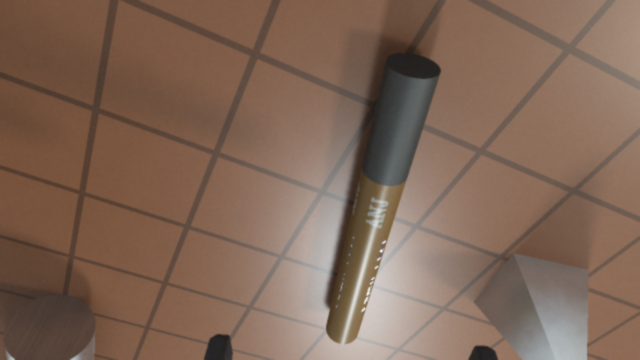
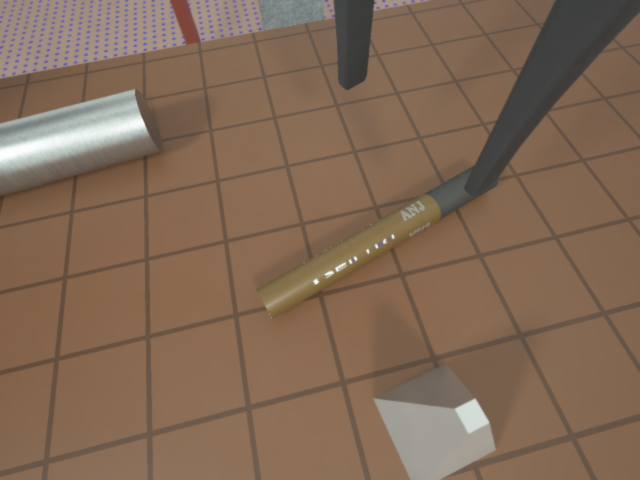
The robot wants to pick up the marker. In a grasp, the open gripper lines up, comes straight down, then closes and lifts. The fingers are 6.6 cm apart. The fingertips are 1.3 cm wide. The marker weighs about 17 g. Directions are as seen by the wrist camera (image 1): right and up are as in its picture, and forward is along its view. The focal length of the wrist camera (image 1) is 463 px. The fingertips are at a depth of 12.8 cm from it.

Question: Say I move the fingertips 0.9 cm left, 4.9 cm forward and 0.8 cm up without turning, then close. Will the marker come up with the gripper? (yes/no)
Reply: no

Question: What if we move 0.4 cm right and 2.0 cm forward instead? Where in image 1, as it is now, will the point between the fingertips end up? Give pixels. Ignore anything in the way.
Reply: [360, 327]

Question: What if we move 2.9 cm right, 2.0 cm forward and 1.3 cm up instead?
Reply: [436, 285]
